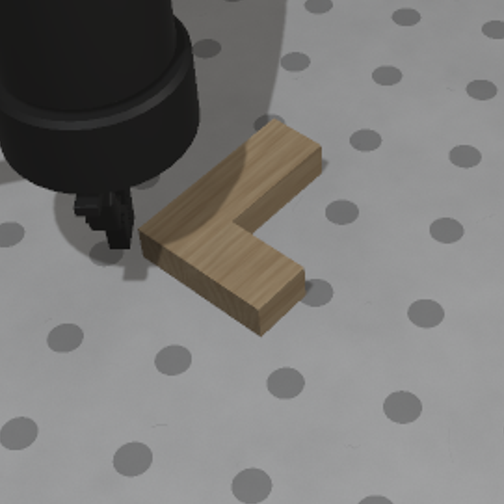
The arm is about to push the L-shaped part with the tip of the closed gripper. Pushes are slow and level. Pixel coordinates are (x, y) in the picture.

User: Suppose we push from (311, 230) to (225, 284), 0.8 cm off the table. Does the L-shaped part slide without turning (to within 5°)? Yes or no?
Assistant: No
